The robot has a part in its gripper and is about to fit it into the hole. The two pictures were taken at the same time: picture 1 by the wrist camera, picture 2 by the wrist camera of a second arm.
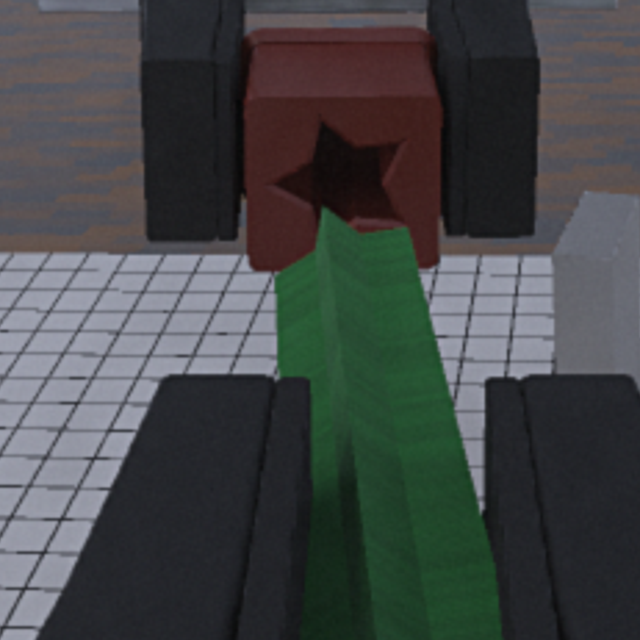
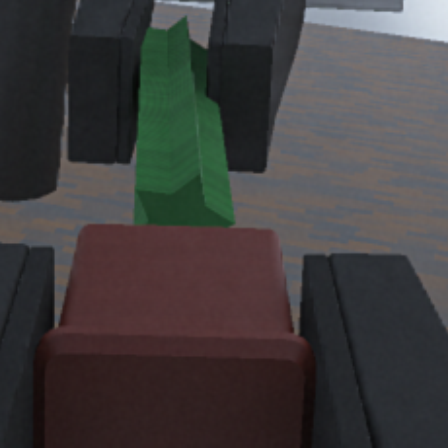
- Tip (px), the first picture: (348,271)
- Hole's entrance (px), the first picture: (343,185)
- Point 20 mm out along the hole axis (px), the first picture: (347,255)
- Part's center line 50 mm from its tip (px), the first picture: (390,551)
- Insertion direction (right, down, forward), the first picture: [-0.06, -0.27, 0.96]
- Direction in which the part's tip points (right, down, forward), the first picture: [-0.09, -0.26, 0.96]
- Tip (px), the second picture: (179,221)
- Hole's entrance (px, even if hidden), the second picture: (176,313)
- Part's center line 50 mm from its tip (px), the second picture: (173,89)
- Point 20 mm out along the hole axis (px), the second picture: (179,231)
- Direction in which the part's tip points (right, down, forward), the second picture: [0.04, 0.25, -0.97]
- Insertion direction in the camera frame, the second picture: [0.00, 0.24, -0.97]
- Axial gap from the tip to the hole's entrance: 23.4 mm
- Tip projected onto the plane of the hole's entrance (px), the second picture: (176,315)
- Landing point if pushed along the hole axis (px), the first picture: (343,187)

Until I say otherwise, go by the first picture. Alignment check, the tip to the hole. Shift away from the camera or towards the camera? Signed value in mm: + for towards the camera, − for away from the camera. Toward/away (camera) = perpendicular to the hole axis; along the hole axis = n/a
+0.3

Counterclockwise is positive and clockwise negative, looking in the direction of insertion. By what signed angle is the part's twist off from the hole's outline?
+1.8°

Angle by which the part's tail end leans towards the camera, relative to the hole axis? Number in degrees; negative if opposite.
+0.7

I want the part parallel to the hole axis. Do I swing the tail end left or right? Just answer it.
Left

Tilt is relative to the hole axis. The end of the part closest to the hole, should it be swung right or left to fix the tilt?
It should be swung right.
